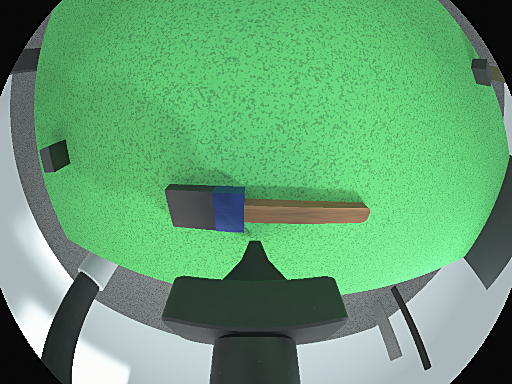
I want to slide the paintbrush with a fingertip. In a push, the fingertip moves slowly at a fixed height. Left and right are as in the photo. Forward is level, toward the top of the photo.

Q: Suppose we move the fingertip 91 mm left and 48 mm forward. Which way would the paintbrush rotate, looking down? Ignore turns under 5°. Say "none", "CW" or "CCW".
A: CW
